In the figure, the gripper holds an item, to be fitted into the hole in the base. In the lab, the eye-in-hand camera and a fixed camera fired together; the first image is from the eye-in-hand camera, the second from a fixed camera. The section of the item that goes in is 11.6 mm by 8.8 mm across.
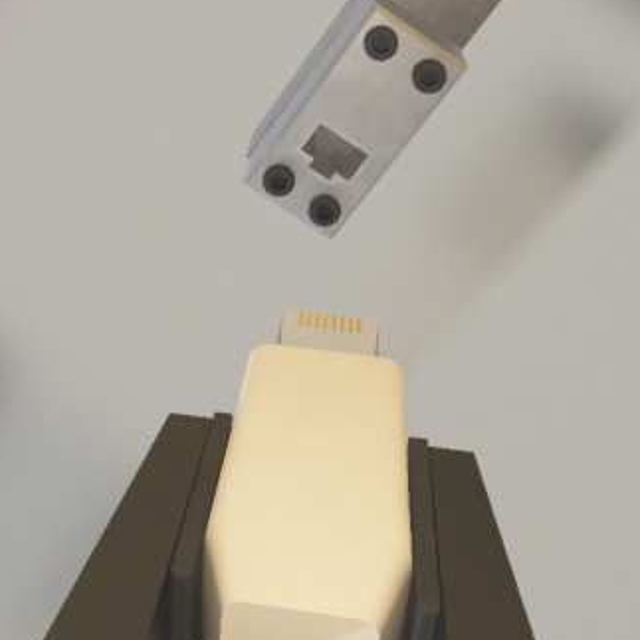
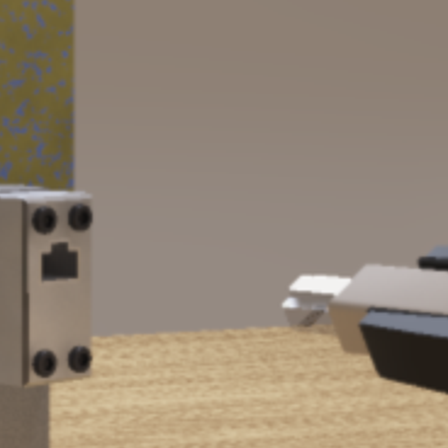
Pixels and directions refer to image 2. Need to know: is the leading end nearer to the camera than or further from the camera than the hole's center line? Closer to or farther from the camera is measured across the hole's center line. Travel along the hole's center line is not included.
further
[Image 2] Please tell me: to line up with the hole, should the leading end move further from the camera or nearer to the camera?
nearer
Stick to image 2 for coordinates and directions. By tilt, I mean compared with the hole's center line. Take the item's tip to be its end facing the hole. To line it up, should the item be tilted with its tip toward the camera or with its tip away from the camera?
Tilt it 2° with its tip away from the camera.
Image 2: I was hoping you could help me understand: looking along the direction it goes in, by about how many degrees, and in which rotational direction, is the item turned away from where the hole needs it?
30° counterclockwise
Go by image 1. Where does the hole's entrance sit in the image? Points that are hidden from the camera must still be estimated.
(334, 152)
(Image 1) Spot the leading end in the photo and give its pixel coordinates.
(328, 336)
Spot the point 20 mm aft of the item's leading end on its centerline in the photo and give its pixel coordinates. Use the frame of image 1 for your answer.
(319, 430)
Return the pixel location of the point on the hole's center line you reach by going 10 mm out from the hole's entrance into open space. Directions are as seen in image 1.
(334, 169)
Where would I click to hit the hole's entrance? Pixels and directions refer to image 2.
(59, 265)
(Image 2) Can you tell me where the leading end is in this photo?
(302, 302)
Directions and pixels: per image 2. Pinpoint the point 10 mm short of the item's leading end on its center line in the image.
(337, 306)
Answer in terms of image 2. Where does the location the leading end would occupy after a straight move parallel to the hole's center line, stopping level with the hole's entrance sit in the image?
(64, 277)
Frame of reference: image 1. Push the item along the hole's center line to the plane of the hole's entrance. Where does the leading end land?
(336, 136)
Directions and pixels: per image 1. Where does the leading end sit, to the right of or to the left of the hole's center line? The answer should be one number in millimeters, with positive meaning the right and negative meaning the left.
0.3
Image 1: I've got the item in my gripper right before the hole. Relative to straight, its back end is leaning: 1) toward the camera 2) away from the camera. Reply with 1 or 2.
1
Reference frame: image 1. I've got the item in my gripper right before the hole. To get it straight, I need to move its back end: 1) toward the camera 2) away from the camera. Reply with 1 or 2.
2
